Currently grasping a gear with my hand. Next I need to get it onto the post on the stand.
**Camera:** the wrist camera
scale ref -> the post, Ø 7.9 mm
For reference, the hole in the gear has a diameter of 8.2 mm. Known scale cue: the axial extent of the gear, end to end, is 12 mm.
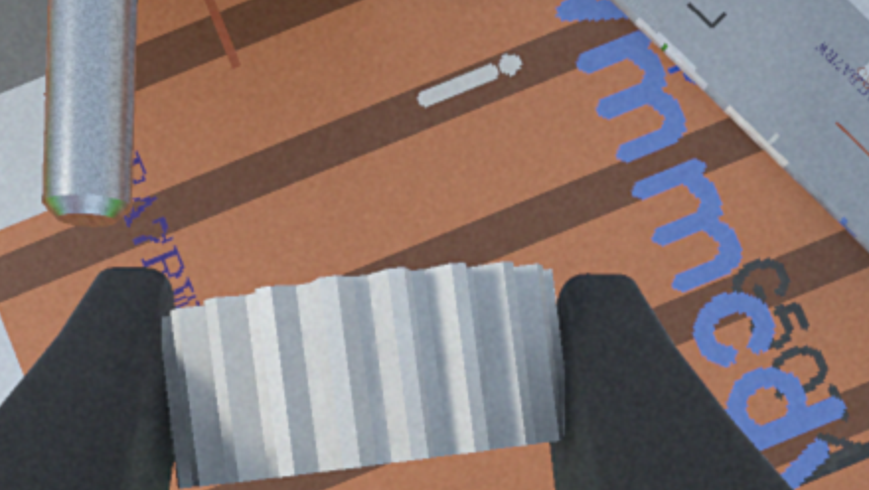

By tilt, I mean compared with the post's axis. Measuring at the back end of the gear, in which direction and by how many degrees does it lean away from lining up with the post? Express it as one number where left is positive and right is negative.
-9°

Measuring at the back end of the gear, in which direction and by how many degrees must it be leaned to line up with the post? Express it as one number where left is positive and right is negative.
+9°

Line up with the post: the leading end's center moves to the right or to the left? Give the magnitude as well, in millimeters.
Left, 21 mm

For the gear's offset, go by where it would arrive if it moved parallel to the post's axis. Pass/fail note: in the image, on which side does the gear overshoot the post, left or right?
Right

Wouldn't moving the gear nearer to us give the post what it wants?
No

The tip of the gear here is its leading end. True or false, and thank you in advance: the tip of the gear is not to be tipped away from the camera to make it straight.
False

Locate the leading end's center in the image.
[353, 299]

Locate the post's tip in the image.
[86, 220]

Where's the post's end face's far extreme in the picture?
[89, 226]

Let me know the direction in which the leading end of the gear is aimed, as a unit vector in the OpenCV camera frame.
[-0.13, -0.99, 0.01]

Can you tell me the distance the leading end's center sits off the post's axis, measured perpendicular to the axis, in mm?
33 mm
